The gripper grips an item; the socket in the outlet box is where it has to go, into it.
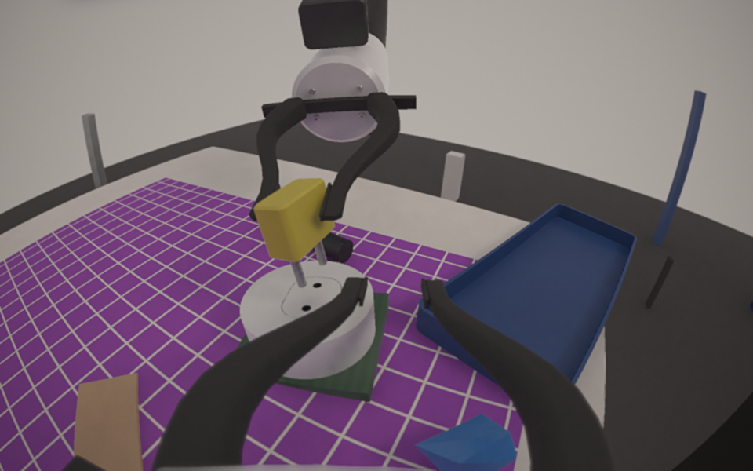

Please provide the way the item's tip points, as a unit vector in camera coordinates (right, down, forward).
[0.16, 0.87, 0.46]
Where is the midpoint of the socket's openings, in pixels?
[312, 296]
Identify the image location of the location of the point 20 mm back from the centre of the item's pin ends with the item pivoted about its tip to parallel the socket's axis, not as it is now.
[307, 238]
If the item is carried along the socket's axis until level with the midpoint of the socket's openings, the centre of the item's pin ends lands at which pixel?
[317, 295]
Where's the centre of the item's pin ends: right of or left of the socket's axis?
Right
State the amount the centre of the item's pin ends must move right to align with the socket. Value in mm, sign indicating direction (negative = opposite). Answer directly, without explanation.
-3
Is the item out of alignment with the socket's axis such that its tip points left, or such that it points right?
Right
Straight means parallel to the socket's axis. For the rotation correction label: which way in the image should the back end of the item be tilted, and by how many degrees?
Right, 6°
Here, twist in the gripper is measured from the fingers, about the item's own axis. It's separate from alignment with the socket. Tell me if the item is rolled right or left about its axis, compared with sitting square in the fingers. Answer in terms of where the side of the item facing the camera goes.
Left
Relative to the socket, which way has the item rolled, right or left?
Left
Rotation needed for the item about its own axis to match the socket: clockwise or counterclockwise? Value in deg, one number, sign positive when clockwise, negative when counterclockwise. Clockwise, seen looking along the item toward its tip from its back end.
-16
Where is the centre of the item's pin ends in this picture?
[313, 274]
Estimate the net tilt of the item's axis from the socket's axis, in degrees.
7
